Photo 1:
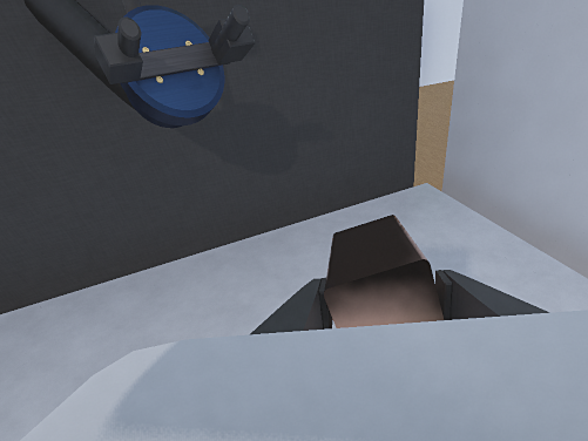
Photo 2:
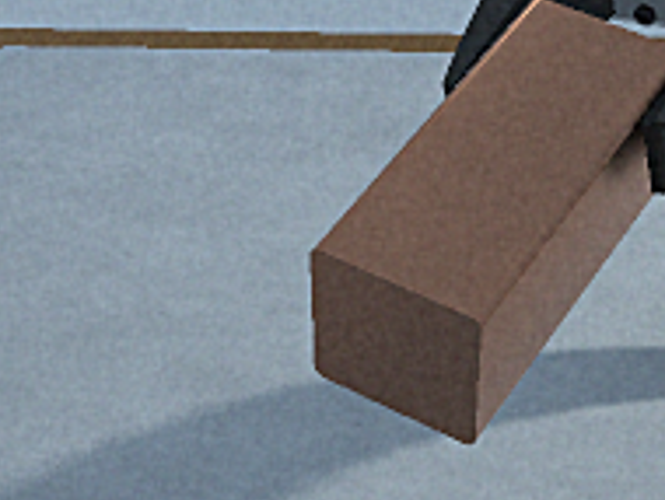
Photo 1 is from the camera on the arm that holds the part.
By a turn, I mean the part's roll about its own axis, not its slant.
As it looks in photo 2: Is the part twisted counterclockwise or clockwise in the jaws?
Clockwise
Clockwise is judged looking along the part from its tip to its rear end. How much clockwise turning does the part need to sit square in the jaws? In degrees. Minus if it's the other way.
-14
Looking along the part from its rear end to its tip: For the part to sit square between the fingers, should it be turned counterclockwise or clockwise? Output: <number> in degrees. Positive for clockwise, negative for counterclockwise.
14
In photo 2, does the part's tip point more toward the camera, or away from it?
Toward
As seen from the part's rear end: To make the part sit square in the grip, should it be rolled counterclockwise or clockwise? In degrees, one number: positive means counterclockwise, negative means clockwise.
-14
